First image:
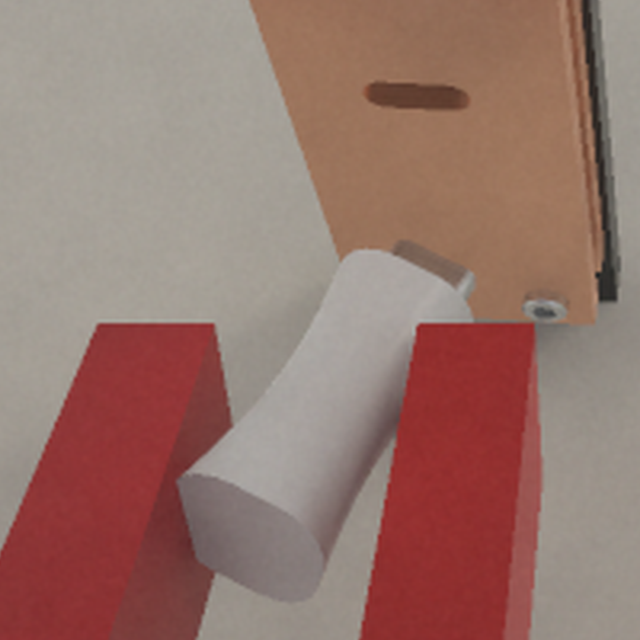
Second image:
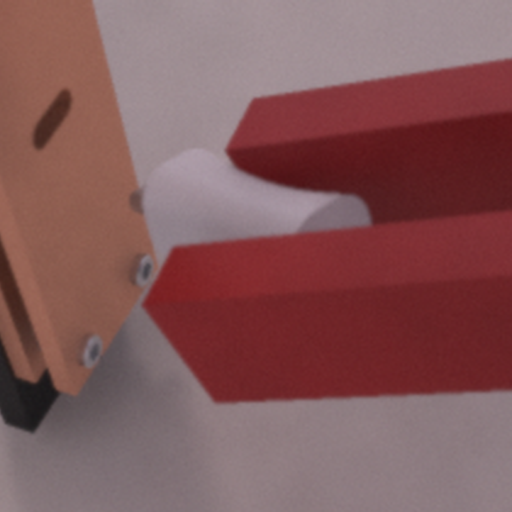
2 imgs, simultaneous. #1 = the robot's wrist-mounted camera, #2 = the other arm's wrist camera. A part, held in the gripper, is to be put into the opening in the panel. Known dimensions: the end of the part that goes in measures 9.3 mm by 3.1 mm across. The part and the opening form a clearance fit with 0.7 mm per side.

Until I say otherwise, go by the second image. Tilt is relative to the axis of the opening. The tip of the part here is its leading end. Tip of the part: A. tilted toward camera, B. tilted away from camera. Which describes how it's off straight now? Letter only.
B
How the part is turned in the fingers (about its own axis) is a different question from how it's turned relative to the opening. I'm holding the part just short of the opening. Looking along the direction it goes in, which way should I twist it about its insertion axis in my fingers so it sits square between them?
Counterclockwise
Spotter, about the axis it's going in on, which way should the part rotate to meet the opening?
Counterclockwise
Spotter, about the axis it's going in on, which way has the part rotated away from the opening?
Clockwise
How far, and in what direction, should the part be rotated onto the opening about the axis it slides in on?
14 degrees counterclockwise
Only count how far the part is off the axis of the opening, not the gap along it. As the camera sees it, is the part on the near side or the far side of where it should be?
the far side
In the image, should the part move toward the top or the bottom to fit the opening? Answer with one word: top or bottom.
top
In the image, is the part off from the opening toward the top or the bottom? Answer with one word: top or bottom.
bottom
